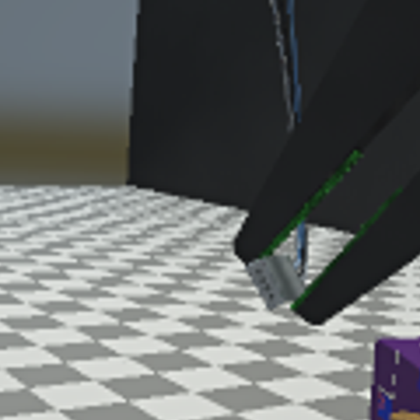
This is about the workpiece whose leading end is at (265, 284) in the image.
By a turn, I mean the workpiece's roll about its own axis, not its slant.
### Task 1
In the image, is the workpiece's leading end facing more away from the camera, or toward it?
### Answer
Toward
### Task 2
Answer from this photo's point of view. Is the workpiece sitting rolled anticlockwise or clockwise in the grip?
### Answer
Clockwise
